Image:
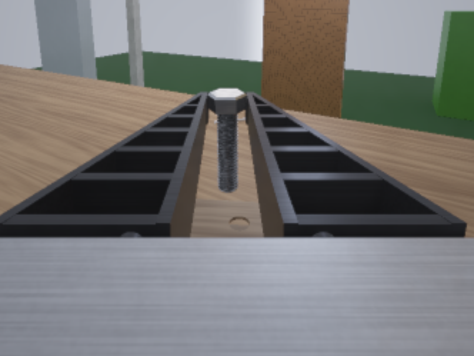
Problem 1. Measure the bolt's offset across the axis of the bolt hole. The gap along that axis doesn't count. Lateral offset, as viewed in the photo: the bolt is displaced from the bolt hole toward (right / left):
Left
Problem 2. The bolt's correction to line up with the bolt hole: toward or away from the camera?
Away
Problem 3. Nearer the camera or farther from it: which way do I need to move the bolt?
Farther from it.
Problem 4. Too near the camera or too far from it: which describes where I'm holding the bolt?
Too near the camera.
